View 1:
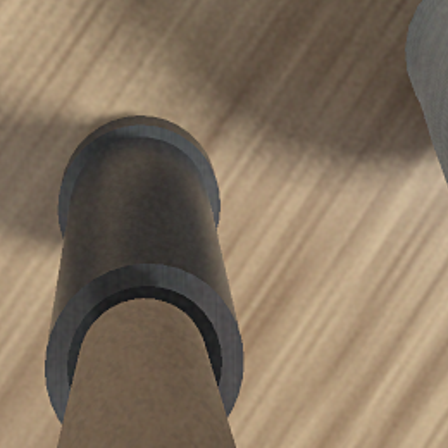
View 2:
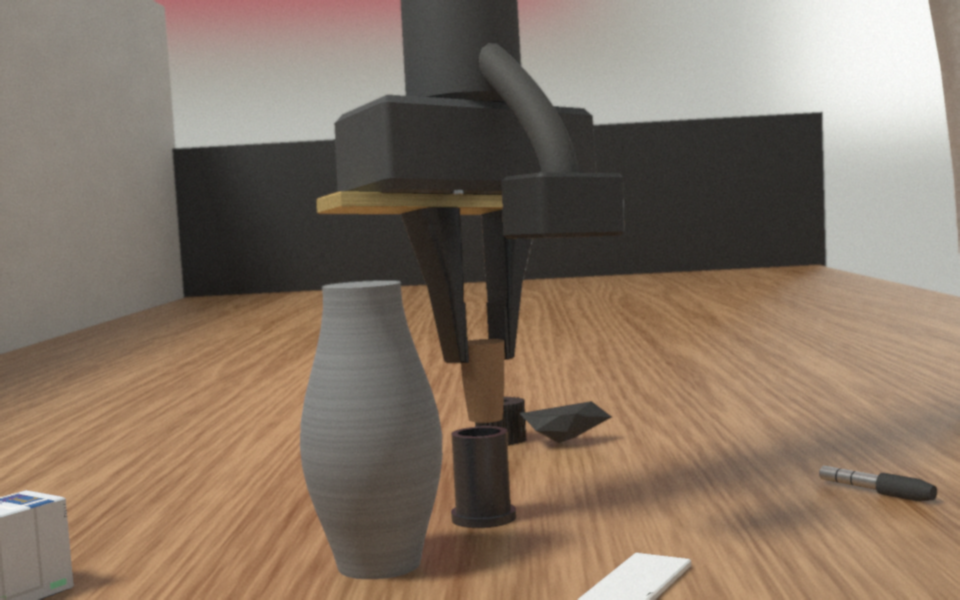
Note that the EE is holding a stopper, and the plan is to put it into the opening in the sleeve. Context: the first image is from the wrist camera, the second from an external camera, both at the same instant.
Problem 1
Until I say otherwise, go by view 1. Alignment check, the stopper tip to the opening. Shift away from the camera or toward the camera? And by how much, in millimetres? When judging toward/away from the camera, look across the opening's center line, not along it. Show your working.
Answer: View 1: tip at x=142, y=364, opening at x=145, y=364
View 2: tip at x=485, y=419, opening at x=479, y=432
Let g be the gap along the axis, d the offset away from view 1's camera, and s the offset to the right in view 1
s ≈ -0.3 mm
In view 1 it looks -0.1 mm out along the axis: 0.62 g + 0.79 d = -0.1
In view 2 it looks 5.2 mm out along the axis: 0.98 g + 0.17 d - 0.12 s = 5.2
Solving: g = 6.1 mm, d = -4.9 mm
Final answer: Away, 4.9 mm

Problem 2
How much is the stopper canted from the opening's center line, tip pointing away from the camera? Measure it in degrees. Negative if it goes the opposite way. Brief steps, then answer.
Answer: If it were straight, the stopper would be seen about 38° from end-on
It's seen about 38° from end-on
Its tail end leans 38 - 38 = 0°
Final answer: 0
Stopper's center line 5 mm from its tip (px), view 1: x=143, y=402
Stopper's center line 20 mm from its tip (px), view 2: x=483, y=372
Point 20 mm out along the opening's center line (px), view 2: x=476, y=385
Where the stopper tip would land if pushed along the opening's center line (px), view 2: x=486, y=433
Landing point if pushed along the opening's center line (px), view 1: x=141, y=323
